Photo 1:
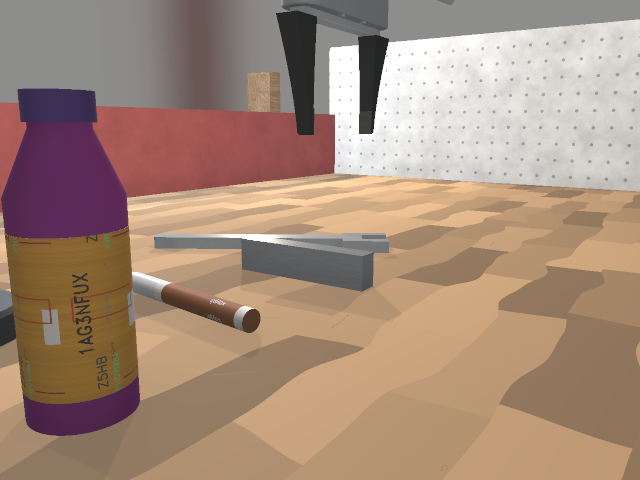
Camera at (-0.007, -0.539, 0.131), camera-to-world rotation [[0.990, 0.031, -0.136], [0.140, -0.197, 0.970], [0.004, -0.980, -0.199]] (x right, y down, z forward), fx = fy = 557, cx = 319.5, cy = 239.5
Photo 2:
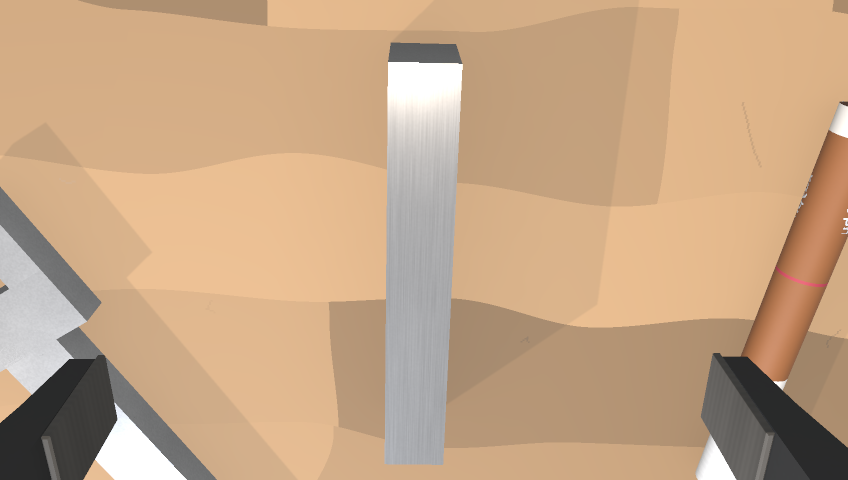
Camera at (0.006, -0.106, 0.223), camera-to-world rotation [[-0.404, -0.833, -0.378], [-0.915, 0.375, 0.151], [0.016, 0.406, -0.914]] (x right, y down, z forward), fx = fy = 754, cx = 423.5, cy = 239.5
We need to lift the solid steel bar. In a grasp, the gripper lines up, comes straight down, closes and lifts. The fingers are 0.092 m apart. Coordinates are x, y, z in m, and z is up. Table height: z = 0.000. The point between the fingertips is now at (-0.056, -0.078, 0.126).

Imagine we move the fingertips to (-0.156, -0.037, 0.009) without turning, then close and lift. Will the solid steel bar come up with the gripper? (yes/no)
no
